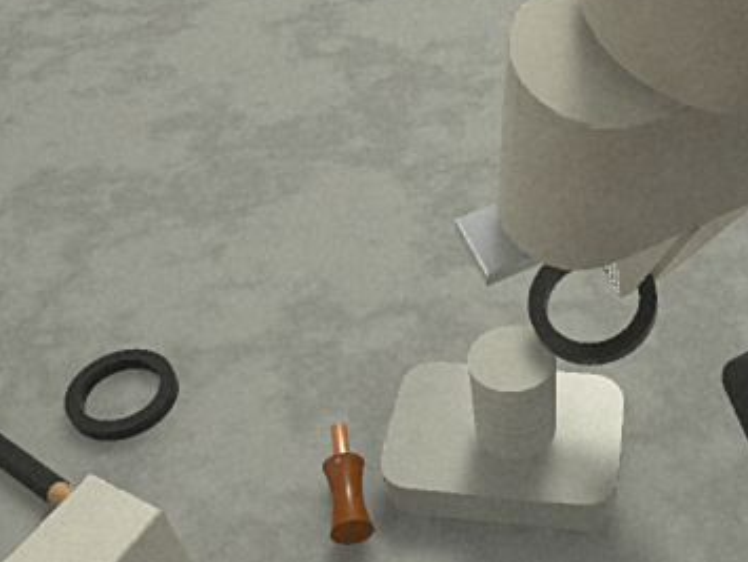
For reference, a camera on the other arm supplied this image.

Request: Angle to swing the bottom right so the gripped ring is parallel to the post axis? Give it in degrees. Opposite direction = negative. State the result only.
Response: -9
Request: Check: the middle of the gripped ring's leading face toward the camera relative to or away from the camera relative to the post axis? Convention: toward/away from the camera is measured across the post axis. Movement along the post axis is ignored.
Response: away
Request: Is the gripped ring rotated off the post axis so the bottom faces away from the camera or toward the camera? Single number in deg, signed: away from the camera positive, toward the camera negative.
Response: 19
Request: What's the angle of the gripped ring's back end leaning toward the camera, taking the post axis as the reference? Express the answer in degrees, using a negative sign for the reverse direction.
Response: 19
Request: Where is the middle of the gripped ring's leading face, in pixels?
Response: (593, 306)
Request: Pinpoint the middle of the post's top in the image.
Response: (511, 357)
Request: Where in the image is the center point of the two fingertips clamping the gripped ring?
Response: (634, 278)
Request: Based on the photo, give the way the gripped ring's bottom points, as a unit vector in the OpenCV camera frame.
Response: [0.19, 0.39, 0.90]
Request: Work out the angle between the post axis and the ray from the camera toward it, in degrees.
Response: 41
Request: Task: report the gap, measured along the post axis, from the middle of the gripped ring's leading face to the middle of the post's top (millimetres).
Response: 8
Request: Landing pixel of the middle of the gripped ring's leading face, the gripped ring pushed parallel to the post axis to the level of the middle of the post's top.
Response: (592, 326)
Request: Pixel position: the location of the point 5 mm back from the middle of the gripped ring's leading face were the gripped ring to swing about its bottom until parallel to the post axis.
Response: (594, 294)
